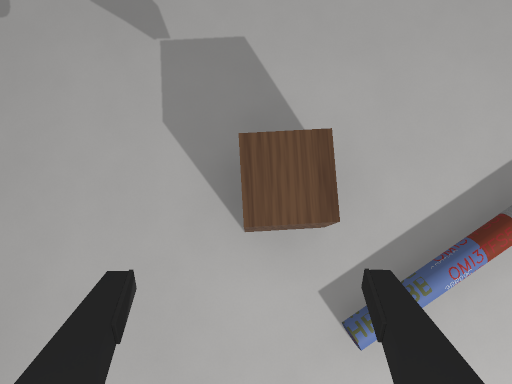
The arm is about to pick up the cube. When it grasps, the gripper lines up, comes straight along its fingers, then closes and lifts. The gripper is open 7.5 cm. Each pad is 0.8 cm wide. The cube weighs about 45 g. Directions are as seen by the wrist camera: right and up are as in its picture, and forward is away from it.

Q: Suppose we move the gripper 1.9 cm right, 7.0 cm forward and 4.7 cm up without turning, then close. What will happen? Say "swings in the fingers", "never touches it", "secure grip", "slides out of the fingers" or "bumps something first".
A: secure grip
